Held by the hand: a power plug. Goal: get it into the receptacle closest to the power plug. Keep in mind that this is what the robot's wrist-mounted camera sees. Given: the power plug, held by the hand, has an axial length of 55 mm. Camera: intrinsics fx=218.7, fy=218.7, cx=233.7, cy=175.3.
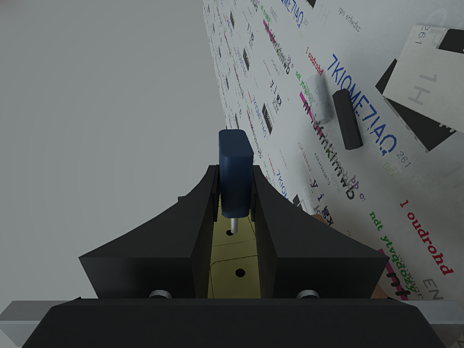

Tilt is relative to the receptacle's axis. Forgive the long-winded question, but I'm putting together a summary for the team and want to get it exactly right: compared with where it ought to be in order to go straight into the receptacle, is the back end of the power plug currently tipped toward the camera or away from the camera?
Toward

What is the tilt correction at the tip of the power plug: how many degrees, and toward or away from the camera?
2° toward the camera

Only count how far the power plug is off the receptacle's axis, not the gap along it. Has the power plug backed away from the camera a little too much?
No

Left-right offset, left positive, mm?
-3 mm

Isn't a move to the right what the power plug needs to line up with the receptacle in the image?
No

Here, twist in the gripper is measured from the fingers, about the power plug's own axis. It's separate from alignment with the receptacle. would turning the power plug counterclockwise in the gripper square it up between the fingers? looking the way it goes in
no

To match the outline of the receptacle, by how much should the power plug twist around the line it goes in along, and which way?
Anticlockwise, 5°.

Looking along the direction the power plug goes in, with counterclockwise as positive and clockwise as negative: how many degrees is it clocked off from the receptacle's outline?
-5°

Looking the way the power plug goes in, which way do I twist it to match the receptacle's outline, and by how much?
Counterclockwise, 5°
